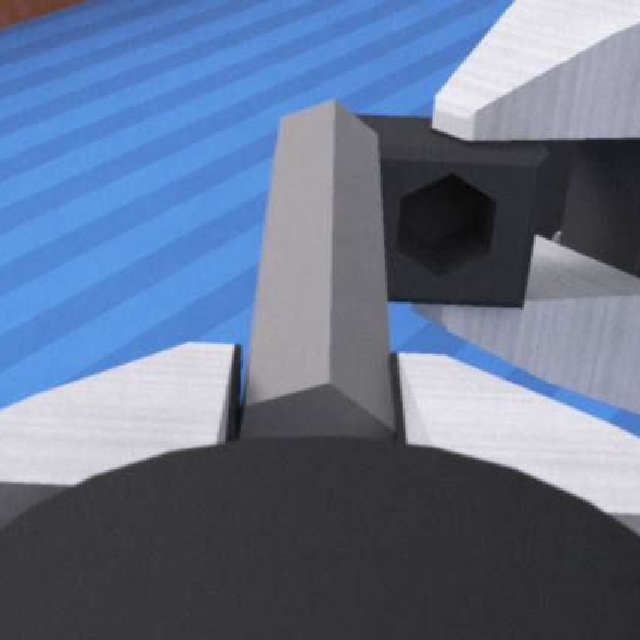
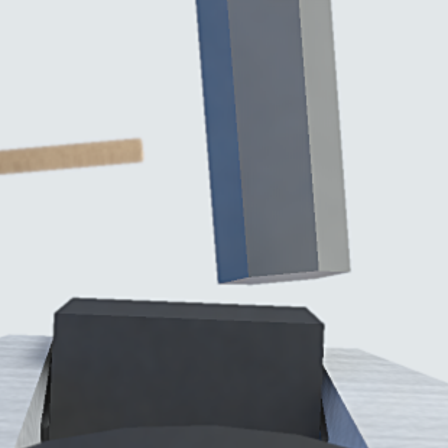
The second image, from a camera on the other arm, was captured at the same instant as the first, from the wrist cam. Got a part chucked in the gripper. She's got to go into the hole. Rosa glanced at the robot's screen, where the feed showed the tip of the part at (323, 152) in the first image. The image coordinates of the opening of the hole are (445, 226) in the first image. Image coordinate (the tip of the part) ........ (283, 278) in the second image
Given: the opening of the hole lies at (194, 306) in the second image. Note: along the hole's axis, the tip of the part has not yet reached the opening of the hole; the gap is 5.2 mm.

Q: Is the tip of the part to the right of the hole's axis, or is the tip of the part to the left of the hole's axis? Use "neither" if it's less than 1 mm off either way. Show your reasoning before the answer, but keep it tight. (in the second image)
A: Tip at (283, 278), hole at (194, 306)
Gap along the axis ≈ 5.2 mm
Pushed straight in, it lands at (281, 315)
Its miss has a component of 87.4 px to the right
Scale that way ≈ 7.67 px/mm
Offset = 87.4 / 7.67 = 11.4 mm
Answer: Right
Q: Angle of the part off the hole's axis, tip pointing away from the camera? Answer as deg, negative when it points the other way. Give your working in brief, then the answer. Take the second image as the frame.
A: Tip at (283, 278)
30 mm back along its center line: (267, 63)
If it were straight, that would be at (294, 61)
The difference has a component of 0.7 px further from the camera
At about 1.84 px/mm, that's 0.7 / 1.84 = 0.4 mm
Its tail end leans asin(0.4 / 30) = 1° that way, so its tip points nearer to the camera
Answer: -1
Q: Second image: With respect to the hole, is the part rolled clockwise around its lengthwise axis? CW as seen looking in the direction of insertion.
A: Yes
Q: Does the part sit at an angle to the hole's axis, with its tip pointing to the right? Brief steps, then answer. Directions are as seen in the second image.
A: Tip at (283, 278)
30 mm back along its center line: (267, 63)
If it were straight, that would be at (294, 61)
The difference has a component of 27.1 px to the left
At about 7.23 px/mm, that's 27.1 / 7.23 = 3.7 mm
Its tail end leans asin(3.7 / 30) = 7° that way, so its tip points to the right
Answer: Yes
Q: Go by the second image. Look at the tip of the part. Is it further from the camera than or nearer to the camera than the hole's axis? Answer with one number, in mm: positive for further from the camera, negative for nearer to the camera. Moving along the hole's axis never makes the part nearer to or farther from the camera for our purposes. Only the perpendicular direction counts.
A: 23.7
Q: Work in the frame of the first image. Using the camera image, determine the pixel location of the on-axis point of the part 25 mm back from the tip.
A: (321, 216)
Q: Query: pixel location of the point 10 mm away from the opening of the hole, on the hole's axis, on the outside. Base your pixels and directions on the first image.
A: (452, 245)
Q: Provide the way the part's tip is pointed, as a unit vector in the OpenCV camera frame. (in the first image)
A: [0.07, -0.58, 0.81]
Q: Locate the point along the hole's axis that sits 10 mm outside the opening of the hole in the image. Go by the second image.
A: (197, 223)
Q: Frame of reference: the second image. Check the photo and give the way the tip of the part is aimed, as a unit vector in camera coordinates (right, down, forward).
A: [0.08, 1.00, 0.04]
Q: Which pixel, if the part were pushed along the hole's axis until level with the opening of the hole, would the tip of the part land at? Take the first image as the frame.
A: (323, 144)
